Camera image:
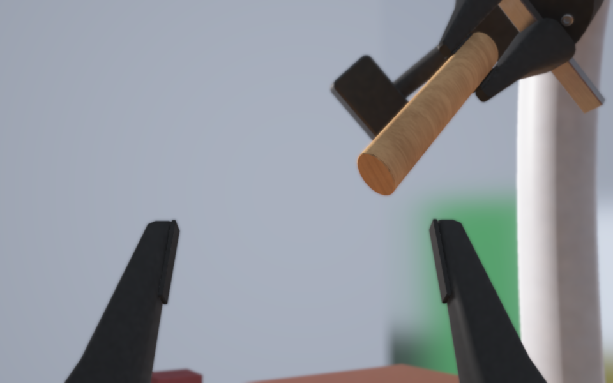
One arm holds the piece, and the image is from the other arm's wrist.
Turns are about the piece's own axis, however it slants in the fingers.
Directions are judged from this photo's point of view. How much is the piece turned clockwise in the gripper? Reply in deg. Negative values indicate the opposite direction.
15
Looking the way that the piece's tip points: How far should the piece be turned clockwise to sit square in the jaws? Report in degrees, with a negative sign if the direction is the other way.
15
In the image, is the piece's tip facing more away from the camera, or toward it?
Toward
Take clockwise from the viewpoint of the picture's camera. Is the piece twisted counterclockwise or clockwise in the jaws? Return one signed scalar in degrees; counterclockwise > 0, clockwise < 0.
-15
